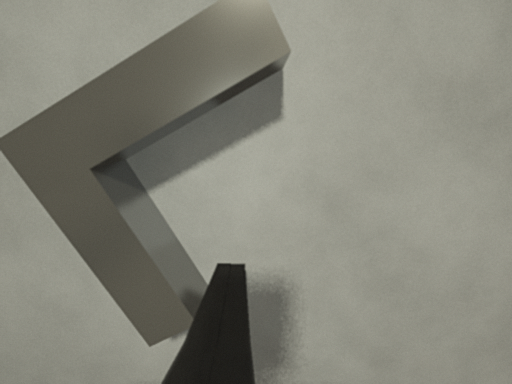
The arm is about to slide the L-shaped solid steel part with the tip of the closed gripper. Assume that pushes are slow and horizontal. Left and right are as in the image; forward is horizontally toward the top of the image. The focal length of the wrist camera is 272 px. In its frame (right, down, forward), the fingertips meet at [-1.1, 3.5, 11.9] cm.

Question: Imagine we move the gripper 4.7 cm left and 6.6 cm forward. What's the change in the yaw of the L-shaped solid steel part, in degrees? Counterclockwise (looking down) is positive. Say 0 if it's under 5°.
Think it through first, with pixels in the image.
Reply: The push goes from [231, 271] to [105, 114].
In the image, it goes mostly up.
The center of mass is at [145, 167].
The push's line passes through the center of mass.
Pushing up, through the center of mass, slides it with almost no turn.
Answer: 0
